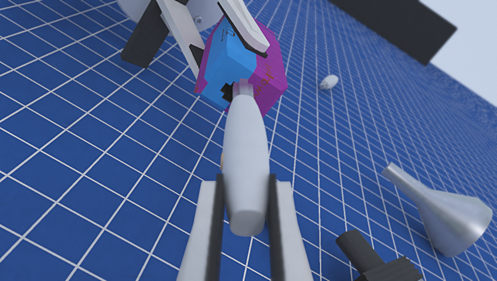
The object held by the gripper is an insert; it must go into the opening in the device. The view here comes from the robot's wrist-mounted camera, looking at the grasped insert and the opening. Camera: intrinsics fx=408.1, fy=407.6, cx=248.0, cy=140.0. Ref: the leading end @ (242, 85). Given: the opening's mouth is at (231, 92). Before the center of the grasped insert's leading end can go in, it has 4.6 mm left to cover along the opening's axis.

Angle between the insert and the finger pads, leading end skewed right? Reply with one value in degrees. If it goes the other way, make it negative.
-2
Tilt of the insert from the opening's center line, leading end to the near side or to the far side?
Near side
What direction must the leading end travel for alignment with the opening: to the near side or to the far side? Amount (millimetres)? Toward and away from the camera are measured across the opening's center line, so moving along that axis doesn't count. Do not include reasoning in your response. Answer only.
4.8 mm to the far side
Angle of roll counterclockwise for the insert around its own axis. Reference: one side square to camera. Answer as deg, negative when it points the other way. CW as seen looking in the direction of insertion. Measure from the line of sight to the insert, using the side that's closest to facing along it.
-8
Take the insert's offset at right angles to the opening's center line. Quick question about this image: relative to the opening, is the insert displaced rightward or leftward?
It's displaced rightward.
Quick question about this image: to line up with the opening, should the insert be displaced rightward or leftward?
It should be displaced leftward.
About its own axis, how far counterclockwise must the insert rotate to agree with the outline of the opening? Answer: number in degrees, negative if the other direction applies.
-28
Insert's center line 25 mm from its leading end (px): (244, 128)
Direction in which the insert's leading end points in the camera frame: [-0.03, -0.57, 0.82]
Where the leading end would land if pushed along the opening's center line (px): (242, 79)
